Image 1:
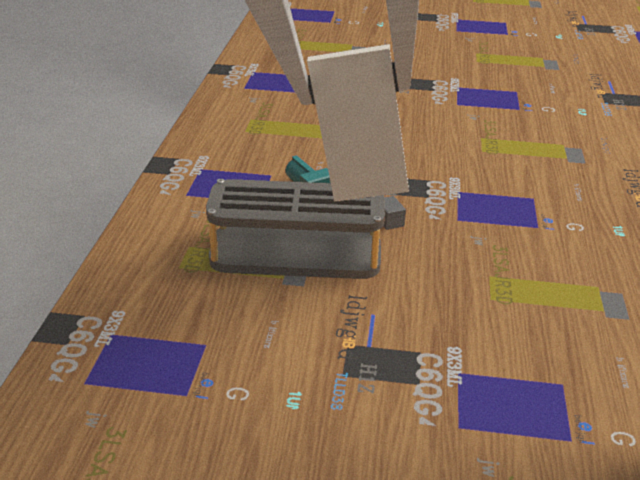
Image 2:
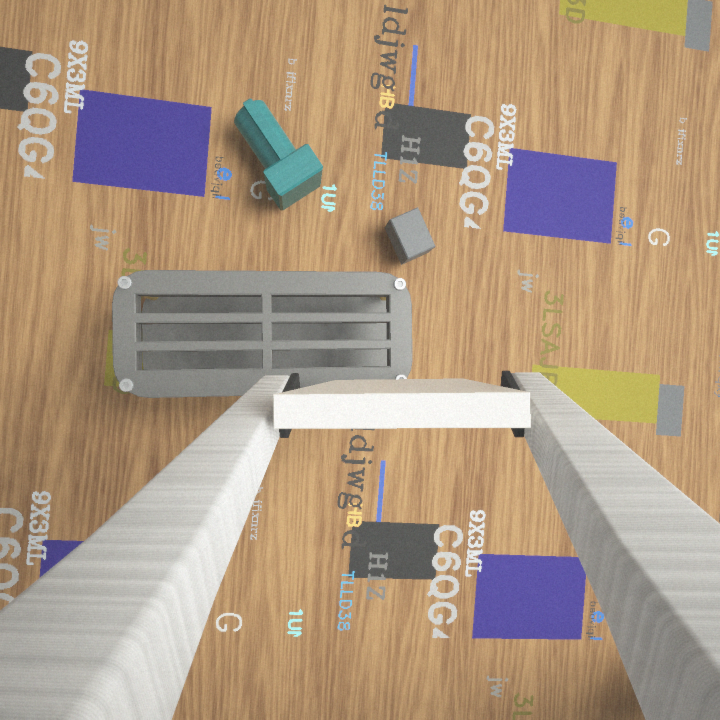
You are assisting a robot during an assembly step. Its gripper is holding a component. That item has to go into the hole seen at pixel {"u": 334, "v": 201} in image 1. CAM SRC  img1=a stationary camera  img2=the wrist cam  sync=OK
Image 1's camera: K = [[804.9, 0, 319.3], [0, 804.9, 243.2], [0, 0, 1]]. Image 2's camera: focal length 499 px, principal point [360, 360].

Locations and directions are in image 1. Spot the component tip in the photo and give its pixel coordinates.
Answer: [371, 194]
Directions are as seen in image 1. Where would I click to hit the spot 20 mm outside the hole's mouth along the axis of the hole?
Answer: [335, 176]
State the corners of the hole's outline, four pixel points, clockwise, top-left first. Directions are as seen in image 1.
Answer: [299, 197], [370, 200], [370, 205], [298, 202]
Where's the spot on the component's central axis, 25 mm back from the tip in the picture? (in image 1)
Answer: [366, 161]
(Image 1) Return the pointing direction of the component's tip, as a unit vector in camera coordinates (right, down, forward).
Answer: [0.18, 0.83, 0.53]
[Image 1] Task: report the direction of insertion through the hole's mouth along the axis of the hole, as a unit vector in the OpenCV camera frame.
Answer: [-0.02, 0.83, 0.56]
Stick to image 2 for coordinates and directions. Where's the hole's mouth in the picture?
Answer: [331, 330]
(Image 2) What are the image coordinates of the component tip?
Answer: [398, 387]
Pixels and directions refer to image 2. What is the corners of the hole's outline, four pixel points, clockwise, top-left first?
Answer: [271, 322], [389, 321], [389, 339], [271, 340]
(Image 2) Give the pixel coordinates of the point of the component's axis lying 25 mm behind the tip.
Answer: [398, 391]
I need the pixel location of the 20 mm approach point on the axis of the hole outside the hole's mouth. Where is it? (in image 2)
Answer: [334, 328]
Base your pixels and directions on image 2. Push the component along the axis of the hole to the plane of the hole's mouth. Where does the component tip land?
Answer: [389, 385]
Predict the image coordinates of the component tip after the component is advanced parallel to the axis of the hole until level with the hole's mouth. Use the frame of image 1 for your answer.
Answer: [369, 220]
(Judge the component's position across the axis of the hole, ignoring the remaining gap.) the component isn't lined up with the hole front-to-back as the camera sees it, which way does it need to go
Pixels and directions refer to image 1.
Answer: back, away from the camera
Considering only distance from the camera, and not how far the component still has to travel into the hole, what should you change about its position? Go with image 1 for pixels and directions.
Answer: Move it farther from the camera
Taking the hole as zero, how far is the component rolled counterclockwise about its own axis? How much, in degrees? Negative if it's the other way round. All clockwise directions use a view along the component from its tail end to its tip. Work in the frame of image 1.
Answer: 0
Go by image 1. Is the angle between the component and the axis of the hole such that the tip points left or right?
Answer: right
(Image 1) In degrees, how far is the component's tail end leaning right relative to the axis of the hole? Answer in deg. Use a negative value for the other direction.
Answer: -11
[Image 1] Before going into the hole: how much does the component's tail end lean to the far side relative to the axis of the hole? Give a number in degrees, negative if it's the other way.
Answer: +1
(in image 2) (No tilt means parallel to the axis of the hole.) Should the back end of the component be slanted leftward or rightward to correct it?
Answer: It should be slanted rightward.
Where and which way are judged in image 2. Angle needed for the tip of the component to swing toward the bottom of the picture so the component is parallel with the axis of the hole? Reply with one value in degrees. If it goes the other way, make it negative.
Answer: -1
